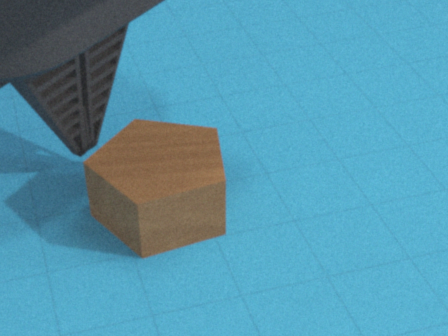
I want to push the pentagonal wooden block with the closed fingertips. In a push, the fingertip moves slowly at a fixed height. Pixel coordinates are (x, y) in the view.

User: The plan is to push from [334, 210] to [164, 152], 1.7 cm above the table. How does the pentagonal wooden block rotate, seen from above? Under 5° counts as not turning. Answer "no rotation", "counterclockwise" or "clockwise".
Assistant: counterclockwise
